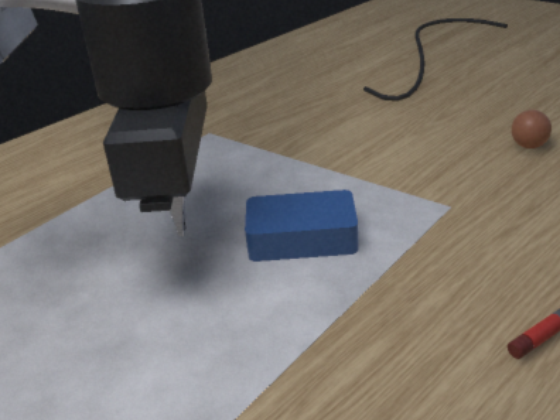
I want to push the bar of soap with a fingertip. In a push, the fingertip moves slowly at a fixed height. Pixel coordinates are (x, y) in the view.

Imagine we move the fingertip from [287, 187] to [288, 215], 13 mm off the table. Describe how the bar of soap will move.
It slides, and turns counterclockwise by about 15° (seen from above).
